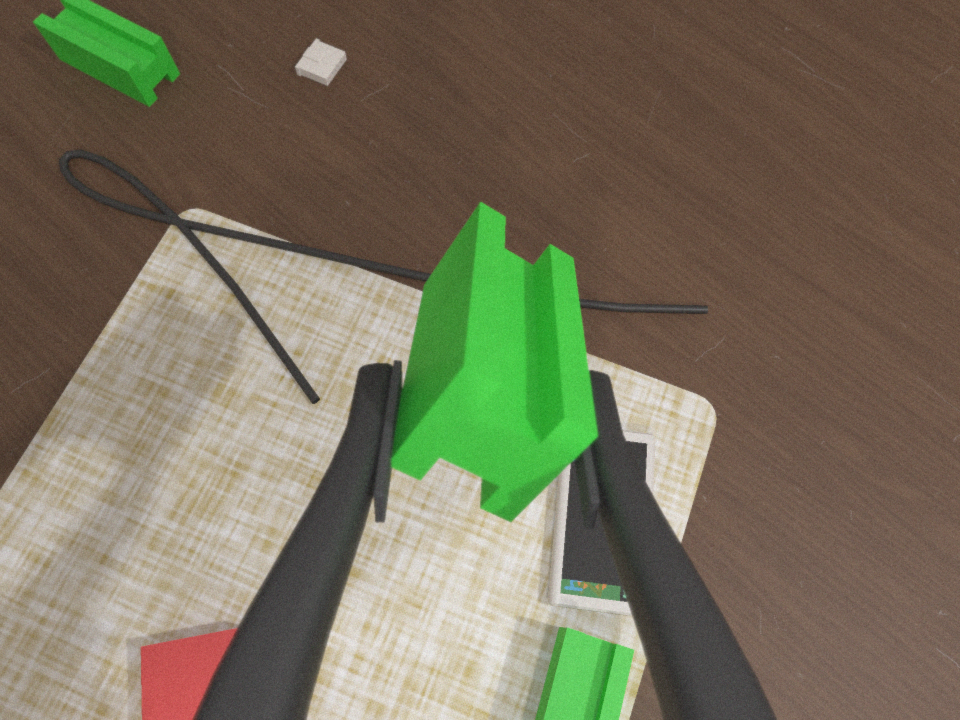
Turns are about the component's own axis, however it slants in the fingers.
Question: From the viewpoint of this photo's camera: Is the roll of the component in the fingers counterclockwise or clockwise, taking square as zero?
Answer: clockwise
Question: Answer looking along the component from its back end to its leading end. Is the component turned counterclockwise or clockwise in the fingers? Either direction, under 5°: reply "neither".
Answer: clockwise
